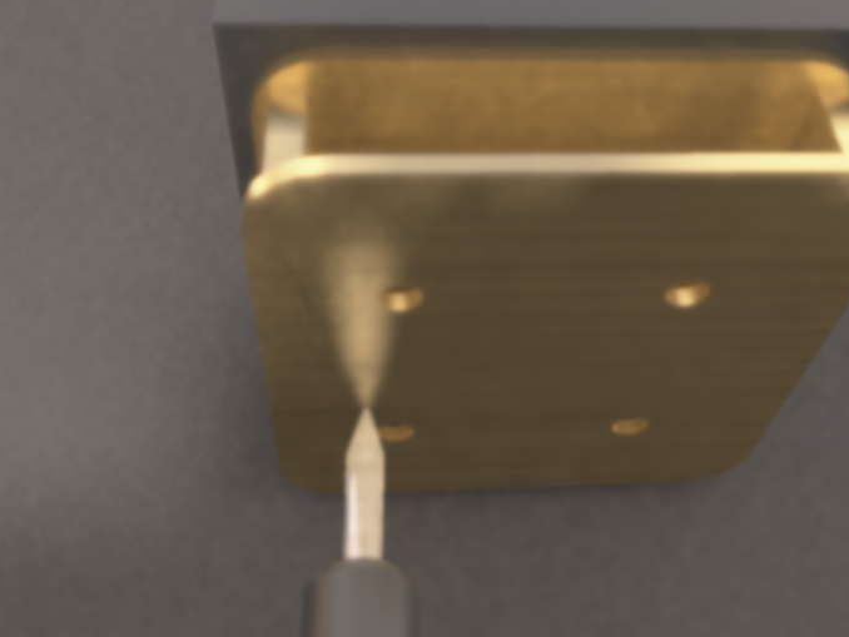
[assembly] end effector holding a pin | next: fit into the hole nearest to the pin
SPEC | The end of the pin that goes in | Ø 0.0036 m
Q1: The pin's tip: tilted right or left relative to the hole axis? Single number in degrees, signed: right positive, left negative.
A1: 1.3
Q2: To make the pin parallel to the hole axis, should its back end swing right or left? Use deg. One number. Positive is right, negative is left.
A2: 1.3
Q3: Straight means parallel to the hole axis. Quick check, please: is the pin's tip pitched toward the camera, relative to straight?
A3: No
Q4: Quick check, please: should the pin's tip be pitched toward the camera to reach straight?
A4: Yes
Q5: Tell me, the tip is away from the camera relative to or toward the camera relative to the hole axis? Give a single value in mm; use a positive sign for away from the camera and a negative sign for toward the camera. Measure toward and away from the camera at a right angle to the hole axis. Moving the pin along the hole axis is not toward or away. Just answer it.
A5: -5.7
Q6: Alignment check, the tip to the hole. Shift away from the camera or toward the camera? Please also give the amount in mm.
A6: away, 5.7 mm
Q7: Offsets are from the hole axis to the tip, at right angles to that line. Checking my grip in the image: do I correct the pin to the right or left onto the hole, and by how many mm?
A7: Right, 3.0 mm
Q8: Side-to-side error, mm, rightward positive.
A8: -3.0 mm
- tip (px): (366, 410)
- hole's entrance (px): (394, 432)
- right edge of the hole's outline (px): (412, 432)
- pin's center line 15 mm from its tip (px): (362, 542)
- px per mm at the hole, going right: 9.1
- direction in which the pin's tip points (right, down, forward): [-0.05, -0.66, 0.75]
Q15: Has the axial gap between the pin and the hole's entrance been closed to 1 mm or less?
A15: yes
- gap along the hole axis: 0.2 mm
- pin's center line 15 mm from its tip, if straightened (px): (366, 553)
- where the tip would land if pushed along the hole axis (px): (366, 409)
